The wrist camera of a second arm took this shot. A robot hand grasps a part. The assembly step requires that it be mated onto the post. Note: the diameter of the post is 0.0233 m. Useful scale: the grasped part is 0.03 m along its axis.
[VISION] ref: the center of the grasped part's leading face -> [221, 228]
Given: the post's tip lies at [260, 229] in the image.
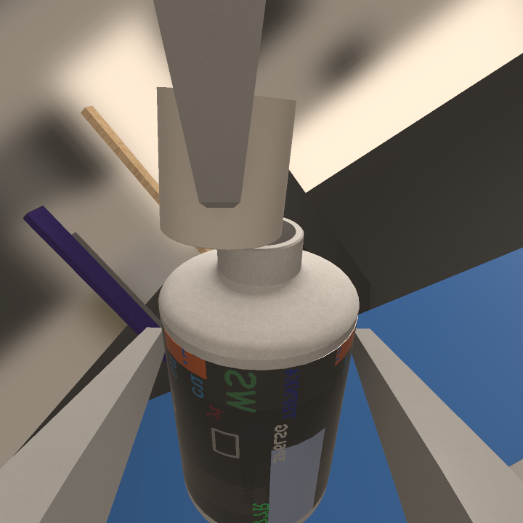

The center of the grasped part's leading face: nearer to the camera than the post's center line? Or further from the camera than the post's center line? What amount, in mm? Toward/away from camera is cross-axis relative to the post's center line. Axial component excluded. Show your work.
Leading end at [221, 228], post at [260, 229]
Gap along the axis ≈ 3.7 mm
Pushed straight on, it lands at [222, 241]
Its miss has a component of 11.8 px nearer to the camera
Scale that way ≈ 1.65 px/mm
Offset = 11.8 / 1.65 = 7.2 mm
=> Nearer, 7.2 mm

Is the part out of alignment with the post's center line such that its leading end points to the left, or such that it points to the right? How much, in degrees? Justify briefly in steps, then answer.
Leading end at [221, 228]
10 mm back along its center line: [223, 187]
If it were straight, that would be at [220, 188]
The difference has a component of 3.4 px to the right
At about 4.36 px/mm, that's 3.4 / 4.36 = 0.8 mm
Its back end leans asin(0.8 / 10) = 5° that way, so its leading end points to the left
=> Left, 5°

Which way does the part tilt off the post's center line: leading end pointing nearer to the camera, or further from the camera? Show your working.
If it were straight, the part would be seen about 66° from end-on
It's seen about 72° from end-on
Its back end leans 72 - 66 = 6° further from the camera, so its leading end points nearer to the camera
=> Nearer

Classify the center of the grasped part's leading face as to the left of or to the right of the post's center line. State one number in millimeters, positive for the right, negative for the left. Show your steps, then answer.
Leading end at [221, 228], post at [260, 229]
Gap along the axis ≈ 3.7 mm
Pushed straight on, it lands at [222, 241]
Its miss has a component of 37.7 px to the left
Scale that way ≈ 3.9 px/mm
Offset = 37.7 / 3.9 = 9.7 mm
=> -9.7

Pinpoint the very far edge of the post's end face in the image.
[258, 214]

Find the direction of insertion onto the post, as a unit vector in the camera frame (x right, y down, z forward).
[-0.02, 0.87, 0.48]

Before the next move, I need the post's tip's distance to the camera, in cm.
9.7 cm

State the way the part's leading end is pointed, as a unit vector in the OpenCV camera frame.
[-0.09, 0.92, 0.39]

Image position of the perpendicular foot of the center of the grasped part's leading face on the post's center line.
[260, 216]

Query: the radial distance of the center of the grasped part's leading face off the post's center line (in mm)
12.1 mm
